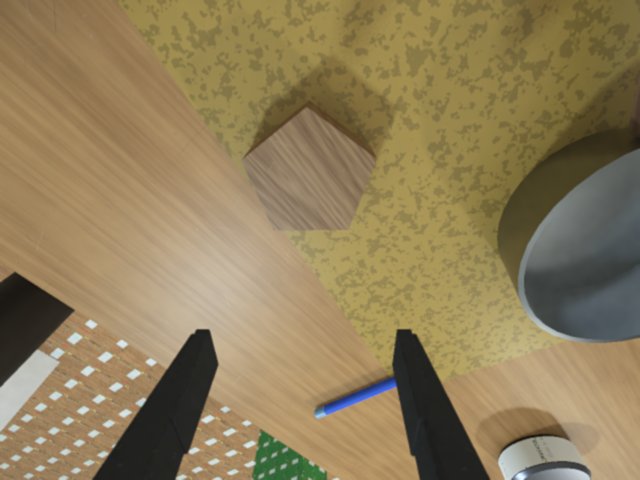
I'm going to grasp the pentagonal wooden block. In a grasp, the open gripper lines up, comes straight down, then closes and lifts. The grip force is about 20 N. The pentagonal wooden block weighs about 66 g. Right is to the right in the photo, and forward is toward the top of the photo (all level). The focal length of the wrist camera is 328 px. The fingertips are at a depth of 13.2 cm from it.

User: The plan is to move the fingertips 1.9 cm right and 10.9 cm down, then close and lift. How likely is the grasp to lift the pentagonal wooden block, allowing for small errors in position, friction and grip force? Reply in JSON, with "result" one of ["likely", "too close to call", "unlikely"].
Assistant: {"result": "unlikely"}
